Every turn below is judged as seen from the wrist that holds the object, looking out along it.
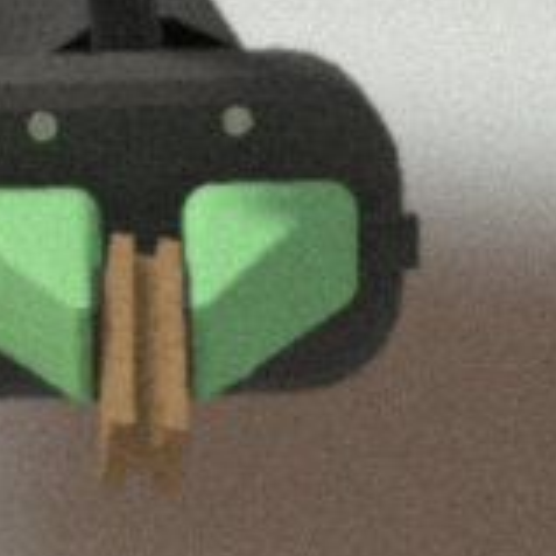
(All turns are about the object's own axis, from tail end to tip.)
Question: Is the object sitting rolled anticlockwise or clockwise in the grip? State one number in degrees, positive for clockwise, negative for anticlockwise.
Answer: -9
